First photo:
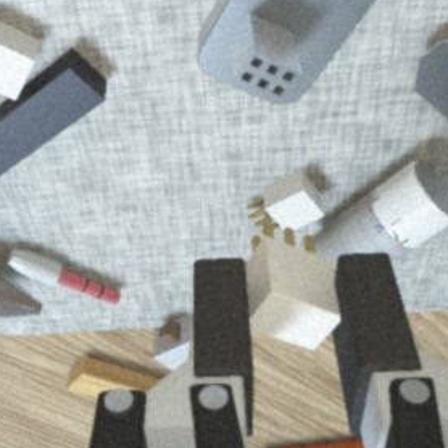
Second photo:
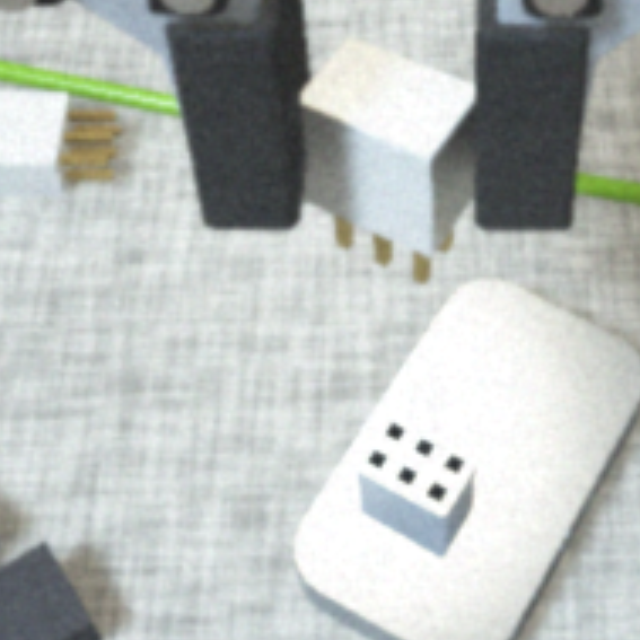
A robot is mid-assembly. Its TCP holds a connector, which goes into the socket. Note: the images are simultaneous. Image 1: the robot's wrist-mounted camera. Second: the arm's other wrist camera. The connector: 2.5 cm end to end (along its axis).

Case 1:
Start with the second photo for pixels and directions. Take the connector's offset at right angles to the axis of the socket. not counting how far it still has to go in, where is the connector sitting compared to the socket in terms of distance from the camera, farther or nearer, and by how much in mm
farther, 1 mm

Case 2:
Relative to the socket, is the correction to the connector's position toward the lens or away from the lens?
Toward the lens

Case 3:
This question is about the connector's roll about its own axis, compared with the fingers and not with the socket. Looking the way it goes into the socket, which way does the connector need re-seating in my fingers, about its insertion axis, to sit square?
Counterclockwise

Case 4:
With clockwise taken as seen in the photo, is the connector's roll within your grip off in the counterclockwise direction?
No

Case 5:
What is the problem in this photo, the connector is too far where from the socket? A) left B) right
A

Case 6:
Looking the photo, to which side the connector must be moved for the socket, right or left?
Right

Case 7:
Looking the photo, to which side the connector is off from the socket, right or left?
Left

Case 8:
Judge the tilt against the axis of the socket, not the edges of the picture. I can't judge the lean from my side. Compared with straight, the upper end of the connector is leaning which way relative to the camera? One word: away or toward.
away

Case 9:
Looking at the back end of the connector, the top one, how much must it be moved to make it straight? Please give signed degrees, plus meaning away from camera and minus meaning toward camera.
-7°

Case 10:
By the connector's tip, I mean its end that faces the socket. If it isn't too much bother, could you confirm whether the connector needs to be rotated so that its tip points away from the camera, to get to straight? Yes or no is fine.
Yes
